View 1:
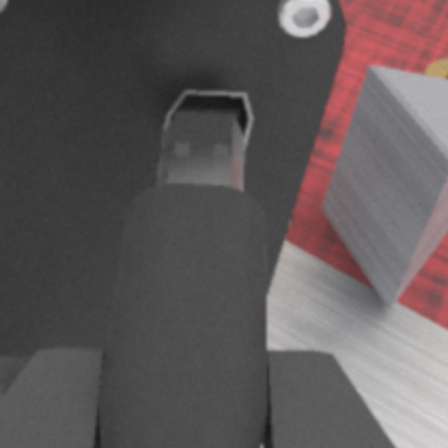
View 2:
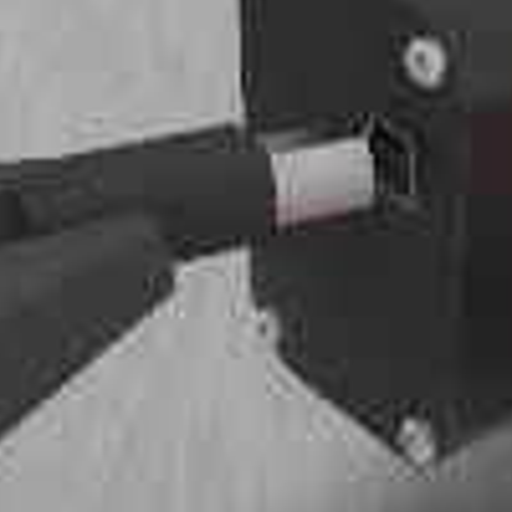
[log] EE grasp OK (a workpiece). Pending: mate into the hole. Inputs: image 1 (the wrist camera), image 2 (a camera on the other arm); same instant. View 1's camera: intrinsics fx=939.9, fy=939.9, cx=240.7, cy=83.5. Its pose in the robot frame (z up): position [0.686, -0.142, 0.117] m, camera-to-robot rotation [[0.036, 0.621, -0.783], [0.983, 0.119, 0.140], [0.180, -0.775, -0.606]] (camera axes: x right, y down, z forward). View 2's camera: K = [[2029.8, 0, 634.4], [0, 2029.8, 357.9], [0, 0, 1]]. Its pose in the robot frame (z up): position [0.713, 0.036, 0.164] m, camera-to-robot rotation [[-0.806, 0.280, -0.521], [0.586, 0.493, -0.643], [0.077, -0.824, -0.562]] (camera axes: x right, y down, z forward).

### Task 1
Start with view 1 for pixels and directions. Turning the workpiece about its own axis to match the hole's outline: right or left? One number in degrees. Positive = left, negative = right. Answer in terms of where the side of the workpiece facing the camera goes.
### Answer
-7

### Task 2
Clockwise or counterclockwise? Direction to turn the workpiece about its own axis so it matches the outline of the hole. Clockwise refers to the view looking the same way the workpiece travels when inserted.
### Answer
Clockwise

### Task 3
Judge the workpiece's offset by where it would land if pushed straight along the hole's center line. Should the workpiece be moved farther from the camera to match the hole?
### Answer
Yes

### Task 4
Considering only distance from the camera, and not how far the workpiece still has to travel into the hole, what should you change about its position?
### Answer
Move it farther from the camera
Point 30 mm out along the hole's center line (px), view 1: (262, 378)
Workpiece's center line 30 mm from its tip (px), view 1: (183, 408)
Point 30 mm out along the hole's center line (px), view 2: (150, 246)
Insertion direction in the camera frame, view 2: [0.72, -0.34, 0.60]
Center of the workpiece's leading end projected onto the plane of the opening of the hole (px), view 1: (198, 117)
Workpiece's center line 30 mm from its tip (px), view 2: (87, 217)
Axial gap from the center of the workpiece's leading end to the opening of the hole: 3.4 mm

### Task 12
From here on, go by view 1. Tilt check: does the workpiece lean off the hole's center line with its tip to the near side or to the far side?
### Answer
Far side

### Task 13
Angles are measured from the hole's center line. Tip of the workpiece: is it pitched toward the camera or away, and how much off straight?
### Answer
Away, 4°
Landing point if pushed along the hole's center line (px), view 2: (383, 150)
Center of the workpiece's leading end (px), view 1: (203, 140)
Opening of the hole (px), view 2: (389, 160)
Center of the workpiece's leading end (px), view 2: (358, 159)
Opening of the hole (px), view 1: (208, 122)

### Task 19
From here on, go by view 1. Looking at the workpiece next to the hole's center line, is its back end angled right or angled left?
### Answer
Left

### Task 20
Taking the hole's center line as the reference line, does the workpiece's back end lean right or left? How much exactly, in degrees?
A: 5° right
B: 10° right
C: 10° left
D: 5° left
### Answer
C

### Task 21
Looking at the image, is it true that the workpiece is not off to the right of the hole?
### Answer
Yes

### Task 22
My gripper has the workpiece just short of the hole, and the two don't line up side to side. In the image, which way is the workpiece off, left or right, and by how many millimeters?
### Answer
Left, 0.9 mm
